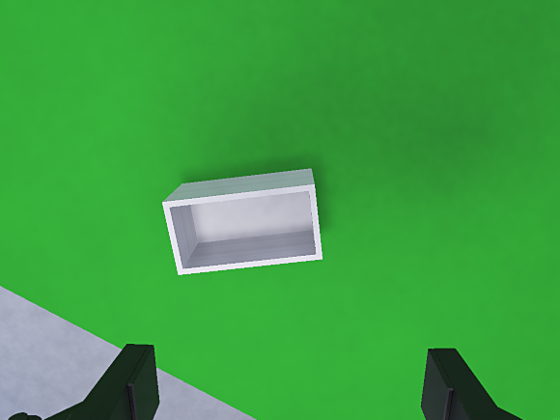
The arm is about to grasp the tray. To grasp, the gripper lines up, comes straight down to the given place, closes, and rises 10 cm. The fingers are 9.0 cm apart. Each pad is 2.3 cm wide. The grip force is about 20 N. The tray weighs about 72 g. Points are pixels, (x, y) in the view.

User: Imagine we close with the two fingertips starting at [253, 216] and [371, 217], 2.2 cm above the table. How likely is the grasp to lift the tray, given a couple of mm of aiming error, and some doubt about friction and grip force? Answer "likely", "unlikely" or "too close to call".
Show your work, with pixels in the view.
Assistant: Way in: clear.
The fingers overlap it by 3.3 cm from their tips.
Width at the pads: 0.6 cm
Once gripped, the pads press on it head-on.
Weight: about 72 g
Center of mass: [248, 217], 5.0 cm horizontally from the middle of where it's gripped
The pads can hold that.
Answer: likely
